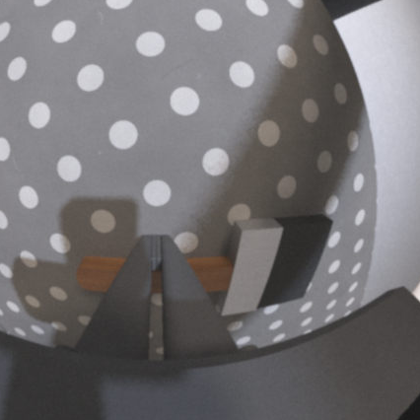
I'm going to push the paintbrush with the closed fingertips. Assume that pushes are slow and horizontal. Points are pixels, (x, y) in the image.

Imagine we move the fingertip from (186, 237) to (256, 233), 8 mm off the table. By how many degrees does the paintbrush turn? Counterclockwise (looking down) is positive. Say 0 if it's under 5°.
-12
